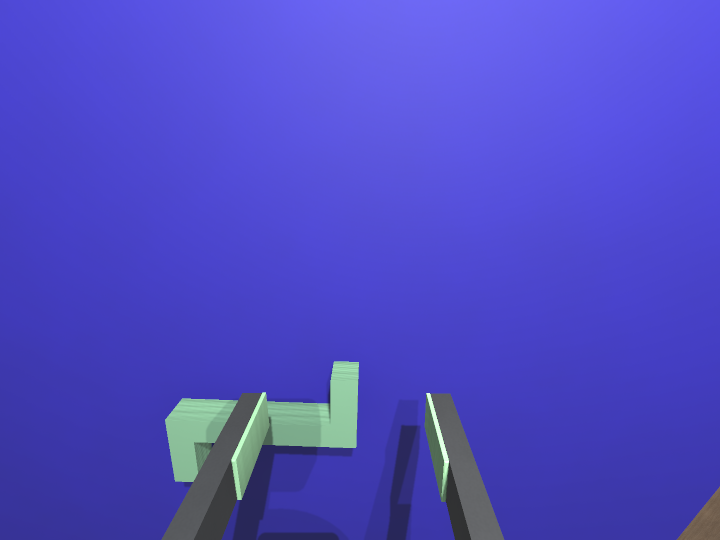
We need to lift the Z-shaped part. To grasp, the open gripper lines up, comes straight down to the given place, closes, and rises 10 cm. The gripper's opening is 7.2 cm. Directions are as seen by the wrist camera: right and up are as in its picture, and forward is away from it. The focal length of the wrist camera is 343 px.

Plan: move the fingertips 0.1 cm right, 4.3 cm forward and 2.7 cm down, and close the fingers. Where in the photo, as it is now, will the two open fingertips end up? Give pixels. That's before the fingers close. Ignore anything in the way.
[289, 424] and [412, 425]

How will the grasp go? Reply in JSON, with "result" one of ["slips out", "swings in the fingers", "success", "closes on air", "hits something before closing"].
{"result": "hits something before closing"}

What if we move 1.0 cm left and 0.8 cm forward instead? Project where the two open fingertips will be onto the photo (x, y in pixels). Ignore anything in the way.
[252, 402] and [401, 402]

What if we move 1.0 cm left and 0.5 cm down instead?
[246, 419] and [403, 420]
